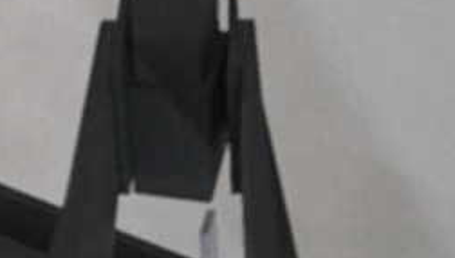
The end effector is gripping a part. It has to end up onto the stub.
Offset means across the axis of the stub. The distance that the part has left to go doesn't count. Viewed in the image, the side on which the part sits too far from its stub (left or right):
Left
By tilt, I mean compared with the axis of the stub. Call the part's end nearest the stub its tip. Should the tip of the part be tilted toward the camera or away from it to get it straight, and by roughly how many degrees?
Toward the camera, 4°
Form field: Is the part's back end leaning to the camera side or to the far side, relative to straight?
The back end leans 4° to the camera side.
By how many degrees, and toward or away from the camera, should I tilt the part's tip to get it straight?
4 degrees, toward the camera.
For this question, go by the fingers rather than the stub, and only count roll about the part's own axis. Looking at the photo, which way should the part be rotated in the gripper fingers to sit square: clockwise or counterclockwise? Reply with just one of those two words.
counterclockwise
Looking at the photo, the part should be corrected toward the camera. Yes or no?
Yes
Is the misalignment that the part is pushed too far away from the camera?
Yes
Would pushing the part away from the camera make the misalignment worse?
Yes
